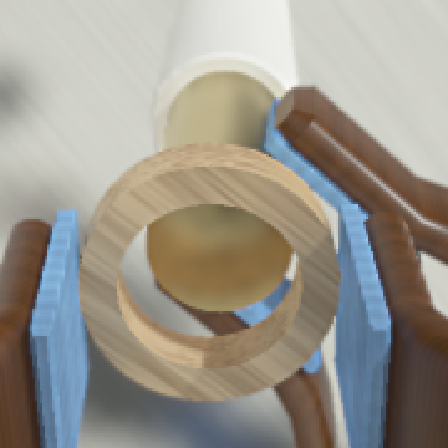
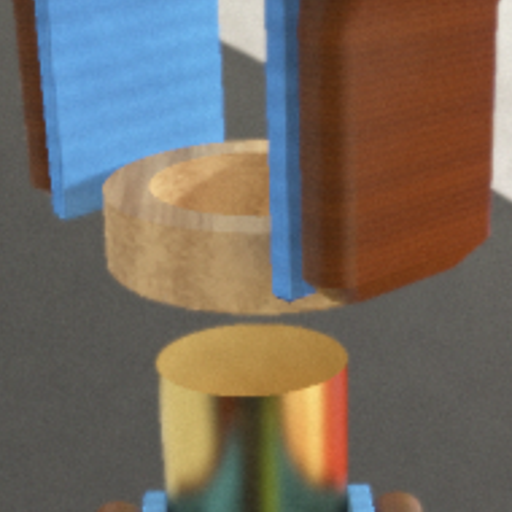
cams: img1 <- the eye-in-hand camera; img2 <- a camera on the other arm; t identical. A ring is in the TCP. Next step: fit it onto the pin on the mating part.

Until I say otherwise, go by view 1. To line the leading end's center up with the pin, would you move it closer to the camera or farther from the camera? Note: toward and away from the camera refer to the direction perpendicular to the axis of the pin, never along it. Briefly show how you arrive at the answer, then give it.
View 1: leading end at [208, 259], pin at [219, 245]
View 2: leading end at [260, 257], pin at [251, 358]
Let g be the gap along the axis, d the offset away from view 1's camera, and s the offset to the right in view 1
s ≈ -0.9 mm
In view 1 it looks 1.3 mm out along the axis: 0.41 g + 0.91 d + 0.01 s = 1.3
In view 2 it looks 7.6 mm out along the axis: 0.92 g - 0.23 d - 0.3 s = 7.6
Solving: g = 7.5 mm, d = -1.9 mm
=> farther
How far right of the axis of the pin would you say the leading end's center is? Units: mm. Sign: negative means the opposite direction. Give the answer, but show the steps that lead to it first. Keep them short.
Leading end at [208, 259], pin at [219, 245]
Gap along the axis ≈ 7.4 mm
Pushed straight on, it lands at [210, 226]
Its miss has a component of 9.8 px left
Scale that way ≈ 10.37 px/mm
Offset = 9.8 / 10.37 = 0.9 mm
=> -0.9
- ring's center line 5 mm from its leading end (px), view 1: [209, 284]
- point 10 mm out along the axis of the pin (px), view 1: [217, 291]
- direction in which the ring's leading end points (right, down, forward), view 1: [-0.03, -0.50, 0.86]
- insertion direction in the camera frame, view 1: [0.01, -0.49, 0.87]
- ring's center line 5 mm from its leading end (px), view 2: [259, 194]
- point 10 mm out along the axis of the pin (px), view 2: [247, 232]
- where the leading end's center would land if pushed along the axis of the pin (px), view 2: [263, 348]
